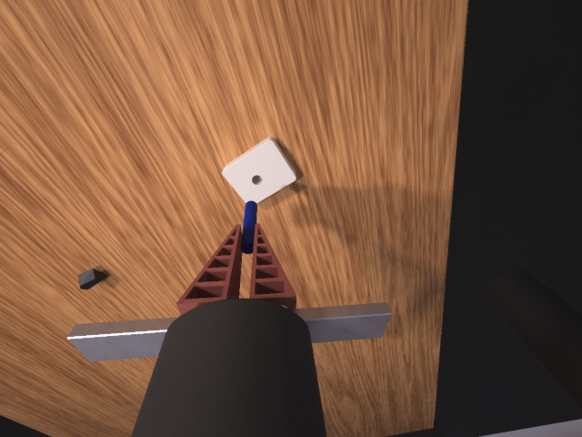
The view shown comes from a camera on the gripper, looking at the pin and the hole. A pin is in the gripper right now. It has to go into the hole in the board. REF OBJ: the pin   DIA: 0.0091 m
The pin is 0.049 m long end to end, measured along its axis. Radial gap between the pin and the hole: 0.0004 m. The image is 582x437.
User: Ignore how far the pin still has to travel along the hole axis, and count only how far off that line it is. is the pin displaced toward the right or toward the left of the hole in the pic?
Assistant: toward the left
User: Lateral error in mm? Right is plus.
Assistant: -1.6 mm
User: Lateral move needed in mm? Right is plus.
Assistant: 1.6 mm
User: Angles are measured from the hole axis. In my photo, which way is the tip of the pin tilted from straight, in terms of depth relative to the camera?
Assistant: Toward the camera
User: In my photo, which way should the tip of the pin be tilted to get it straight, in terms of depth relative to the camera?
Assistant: Away from the camera
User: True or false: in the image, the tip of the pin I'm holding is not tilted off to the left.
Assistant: False
